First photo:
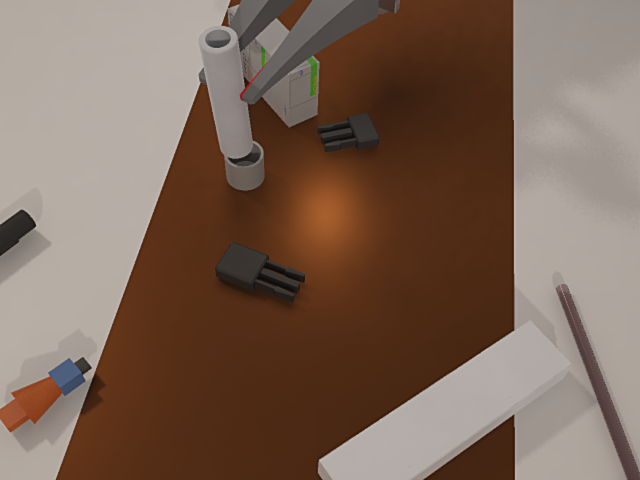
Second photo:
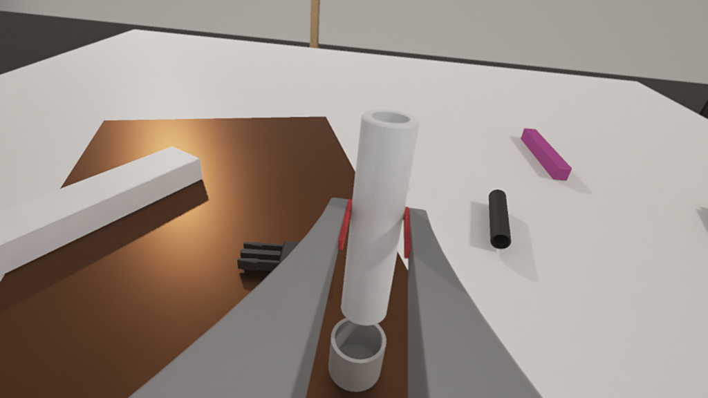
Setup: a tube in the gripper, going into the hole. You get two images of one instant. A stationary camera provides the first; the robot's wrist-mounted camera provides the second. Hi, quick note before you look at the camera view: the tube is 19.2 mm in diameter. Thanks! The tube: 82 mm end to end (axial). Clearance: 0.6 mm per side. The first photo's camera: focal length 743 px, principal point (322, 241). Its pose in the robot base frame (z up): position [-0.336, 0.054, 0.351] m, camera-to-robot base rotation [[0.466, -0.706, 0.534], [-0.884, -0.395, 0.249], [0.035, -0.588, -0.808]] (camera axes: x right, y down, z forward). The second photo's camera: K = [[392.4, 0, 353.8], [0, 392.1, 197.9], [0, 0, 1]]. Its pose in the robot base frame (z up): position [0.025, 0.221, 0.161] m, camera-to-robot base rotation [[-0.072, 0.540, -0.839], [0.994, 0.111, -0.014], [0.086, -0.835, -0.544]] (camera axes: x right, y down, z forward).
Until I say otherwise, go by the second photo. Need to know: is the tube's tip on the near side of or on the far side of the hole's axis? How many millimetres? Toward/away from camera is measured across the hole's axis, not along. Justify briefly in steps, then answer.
The second photo: tip at (363, 308), hole at (358, 338)
The first photo: tip at (236, 145), hole at (243, 153)
Let g be the gap along the axis, d the offset away from the second photo's camera, and s the offset to the right in the second photo
s ≈ 0.4 mm
In the second photo it looks 12.1 mm out along the axis: 0.61 g + 0.79 d = 12.1
In the first photo it looks 5.0 mm out along the axis: 0.68 g - 0.58 d + 0.45 s = 5.0
Solving: g = 12.2 mm, d = 5.9 mm
Final answer: 5.9 mm to the far side
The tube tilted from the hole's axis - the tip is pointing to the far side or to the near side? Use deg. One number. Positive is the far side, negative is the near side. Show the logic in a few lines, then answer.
Tip at (363, 308)
50 mm back along its center line: (378, 204)
If it were straight, that would be at (377, 211)
The difference has a component of 7.3 px to the far side
At about 1.56 px/mm, that's 7.3 / 1.56 = 4.7 mm
Its upper end leans asin(4.7 / 50) = 5° that way, so its tip points to the near side
Final answer: -5
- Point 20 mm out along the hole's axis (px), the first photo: (242, 129)
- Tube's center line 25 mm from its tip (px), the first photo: (231, 116)
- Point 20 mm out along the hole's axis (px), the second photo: (363, 306)
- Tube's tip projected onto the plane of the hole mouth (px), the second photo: (361, 327)
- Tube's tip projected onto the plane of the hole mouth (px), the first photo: (237, 159)
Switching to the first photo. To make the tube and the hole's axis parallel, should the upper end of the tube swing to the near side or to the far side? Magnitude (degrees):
4 degrees to the far side
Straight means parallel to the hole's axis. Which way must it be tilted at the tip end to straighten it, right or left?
left
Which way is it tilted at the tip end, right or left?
right
